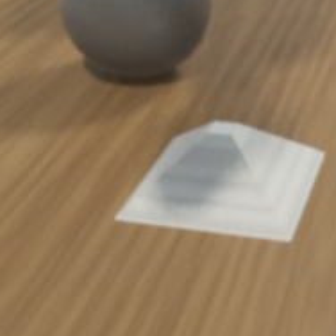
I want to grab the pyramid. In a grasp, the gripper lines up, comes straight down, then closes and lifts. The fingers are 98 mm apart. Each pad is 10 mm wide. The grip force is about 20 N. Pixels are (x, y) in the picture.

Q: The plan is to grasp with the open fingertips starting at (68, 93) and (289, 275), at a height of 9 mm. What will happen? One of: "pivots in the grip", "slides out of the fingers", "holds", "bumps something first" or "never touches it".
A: slides out of the fingers
